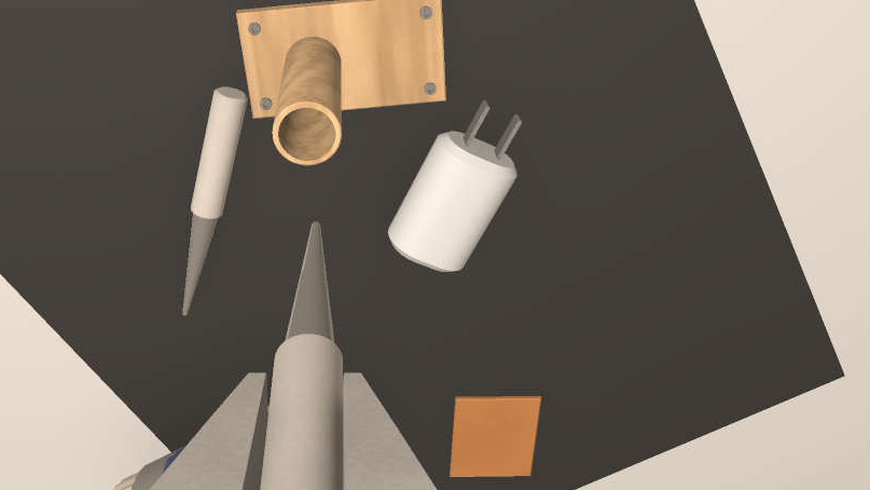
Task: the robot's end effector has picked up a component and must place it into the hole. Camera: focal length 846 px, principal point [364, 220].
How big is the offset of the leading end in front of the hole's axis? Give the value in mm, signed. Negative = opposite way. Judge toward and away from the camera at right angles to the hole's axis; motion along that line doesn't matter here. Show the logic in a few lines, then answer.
Leading end at [316, 225], hole at [306, 134]
Gap along the axis ≈ 53.5 mm
Pushed straight in, it lands at [320, 132]
Its miss has a component of 3.1 px toward the viewer
Scale that way ≈ 3.3 px/mm
Offset = 3.1 / 3.3 = 0.9 mm
Answer: +0.9
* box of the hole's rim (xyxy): [278, 107, 335, 160]
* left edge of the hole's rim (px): [278, 132]
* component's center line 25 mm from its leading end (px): [312, 286]
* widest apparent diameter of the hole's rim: 57 px
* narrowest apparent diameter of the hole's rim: 53 px
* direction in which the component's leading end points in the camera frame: [-0.02, -0.48, 0.88]
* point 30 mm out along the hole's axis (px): [302, 181]
